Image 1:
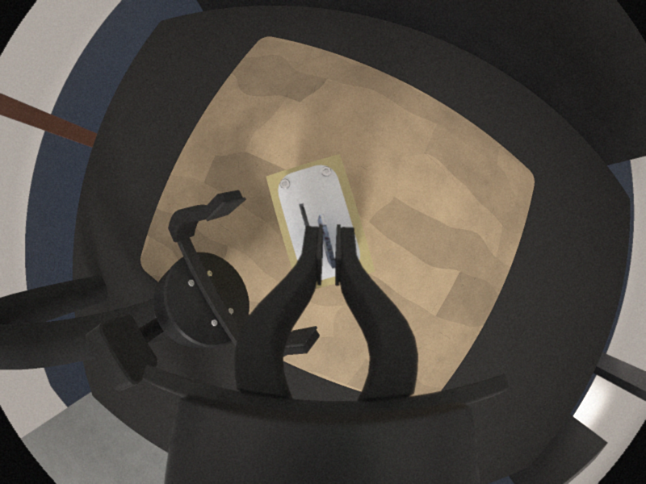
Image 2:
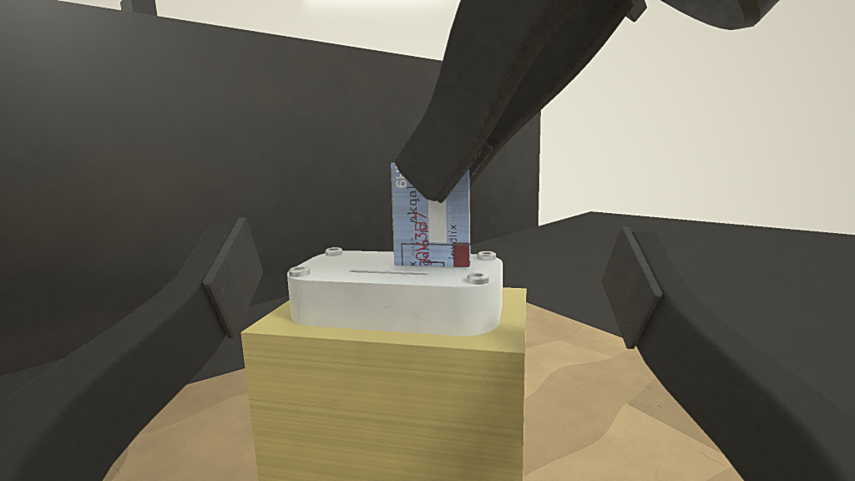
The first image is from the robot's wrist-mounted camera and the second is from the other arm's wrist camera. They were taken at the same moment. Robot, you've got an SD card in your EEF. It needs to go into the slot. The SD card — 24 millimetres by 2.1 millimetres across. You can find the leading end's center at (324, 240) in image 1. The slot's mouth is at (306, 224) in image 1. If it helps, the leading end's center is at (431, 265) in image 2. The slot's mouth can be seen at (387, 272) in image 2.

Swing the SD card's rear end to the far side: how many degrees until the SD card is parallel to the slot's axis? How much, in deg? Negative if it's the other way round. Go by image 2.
-4.6

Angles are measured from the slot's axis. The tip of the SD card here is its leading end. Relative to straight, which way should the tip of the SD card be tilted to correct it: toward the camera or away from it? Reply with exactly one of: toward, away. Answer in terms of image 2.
away

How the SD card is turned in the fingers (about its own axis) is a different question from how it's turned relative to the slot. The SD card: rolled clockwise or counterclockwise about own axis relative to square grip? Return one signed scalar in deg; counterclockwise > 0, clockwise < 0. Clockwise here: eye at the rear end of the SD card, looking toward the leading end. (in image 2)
15.4

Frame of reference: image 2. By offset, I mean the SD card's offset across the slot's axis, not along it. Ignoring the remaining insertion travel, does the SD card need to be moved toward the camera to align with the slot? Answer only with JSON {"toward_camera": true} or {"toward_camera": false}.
{"toward_camera": true}

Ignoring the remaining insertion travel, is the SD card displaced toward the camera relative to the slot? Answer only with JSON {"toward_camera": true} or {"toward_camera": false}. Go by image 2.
{"toward_camera": false}

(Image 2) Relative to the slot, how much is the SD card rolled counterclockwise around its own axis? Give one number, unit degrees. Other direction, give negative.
-2.5

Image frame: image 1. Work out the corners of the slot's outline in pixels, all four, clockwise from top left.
(298, 204), (302, 203), (314, 243), (310, 245)

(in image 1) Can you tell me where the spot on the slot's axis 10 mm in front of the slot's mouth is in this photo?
(304, 223)

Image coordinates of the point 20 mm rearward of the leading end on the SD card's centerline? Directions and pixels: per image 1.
(326, 241)

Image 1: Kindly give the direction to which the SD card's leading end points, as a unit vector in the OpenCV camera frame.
[-0.06, 0.04, 1.00]

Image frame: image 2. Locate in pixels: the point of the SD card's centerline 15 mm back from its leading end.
(430, 217)

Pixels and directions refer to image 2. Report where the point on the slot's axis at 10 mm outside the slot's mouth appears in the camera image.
(386, 239)

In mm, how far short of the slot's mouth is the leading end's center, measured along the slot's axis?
0.4 mm

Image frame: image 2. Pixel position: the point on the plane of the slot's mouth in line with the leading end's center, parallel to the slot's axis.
(431, 267)

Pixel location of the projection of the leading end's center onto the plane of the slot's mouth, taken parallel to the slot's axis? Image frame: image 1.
(324, 240)

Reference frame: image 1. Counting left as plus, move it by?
10.2 mm

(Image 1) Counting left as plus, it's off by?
-10.2 mm

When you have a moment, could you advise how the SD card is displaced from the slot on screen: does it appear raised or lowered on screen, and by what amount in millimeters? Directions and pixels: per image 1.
Lowered, 9.6 mm

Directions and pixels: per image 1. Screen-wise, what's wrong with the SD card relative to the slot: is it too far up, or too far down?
It's too far down on the screen.

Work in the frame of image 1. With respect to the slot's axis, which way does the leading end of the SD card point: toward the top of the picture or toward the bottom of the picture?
Down
